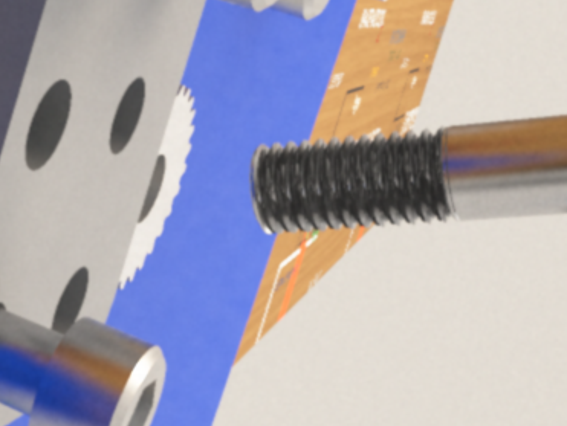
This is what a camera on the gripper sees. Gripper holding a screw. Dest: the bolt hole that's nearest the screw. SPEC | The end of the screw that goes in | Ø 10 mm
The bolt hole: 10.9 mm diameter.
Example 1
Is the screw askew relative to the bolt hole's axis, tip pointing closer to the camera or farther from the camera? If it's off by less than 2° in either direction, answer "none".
Farther
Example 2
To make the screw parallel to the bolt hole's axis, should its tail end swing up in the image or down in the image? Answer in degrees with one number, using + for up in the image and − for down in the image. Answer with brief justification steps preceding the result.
Tip at (263, 189)
20 mm back along its center line: (451, 173)
If it were straight, that would be at (444, 255)
The difference has a component of 78.2 px up in the image
At about 9.78 px/mm, that's 78.2 / 9.78 = 8.0 mm
Its tail end leans asin(8.0 / 20) = 24° that way, so its tip points down in the image
=> -24
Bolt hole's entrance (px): (48, 125)
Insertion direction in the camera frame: [-0.90, -0.30, 0.32]
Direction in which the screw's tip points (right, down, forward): [-0.91, 0.12, 0.39]
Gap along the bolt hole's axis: 25.2 mm
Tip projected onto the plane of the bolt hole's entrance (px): (57, 115)
